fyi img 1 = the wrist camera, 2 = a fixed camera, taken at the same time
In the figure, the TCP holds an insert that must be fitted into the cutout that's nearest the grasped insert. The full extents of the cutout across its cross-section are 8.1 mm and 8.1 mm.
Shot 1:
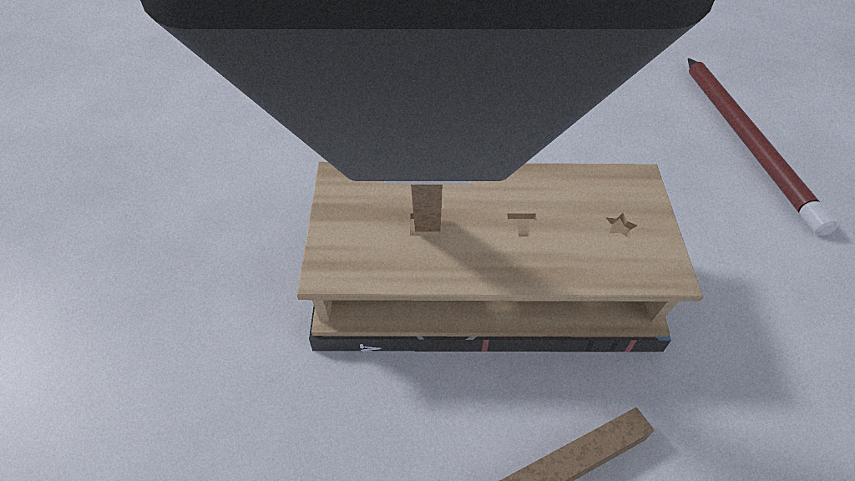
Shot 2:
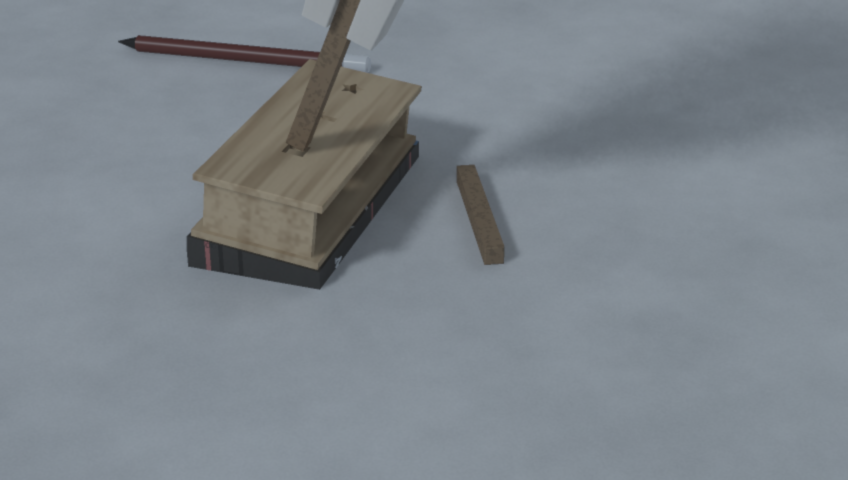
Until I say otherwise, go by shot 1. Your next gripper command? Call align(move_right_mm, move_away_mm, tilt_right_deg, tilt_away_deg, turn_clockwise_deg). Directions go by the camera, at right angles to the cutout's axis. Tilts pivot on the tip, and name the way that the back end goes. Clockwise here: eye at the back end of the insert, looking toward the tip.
align(-0.9, 0.1, 1, 16, 0)
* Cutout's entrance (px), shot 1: (424, 224)
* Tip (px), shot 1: (427, 220)
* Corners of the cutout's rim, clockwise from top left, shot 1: (410, 213), (438, 213), (438, 236), (409, 235)
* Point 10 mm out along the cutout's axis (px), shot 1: (424, 202)
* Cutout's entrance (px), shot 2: (296, 149)
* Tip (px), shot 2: (297, 143)
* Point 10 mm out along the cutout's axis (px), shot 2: (298, 124)
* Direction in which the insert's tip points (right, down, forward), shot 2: [-0.35, 0.74, 0.57]
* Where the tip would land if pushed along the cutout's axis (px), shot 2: (297, 148)
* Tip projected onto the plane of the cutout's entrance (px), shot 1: (427, 224)

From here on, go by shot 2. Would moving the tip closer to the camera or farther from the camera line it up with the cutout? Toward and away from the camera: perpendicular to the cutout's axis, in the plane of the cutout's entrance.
Closer

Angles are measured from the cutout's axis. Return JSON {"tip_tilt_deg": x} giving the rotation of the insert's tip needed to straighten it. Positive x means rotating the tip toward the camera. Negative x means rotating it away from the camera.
{"tip_tilt_deg": 7}

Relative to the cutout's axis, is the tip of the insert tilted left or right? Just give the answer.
Left

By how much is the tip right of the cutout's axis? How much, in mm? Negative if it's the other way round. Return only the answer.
0
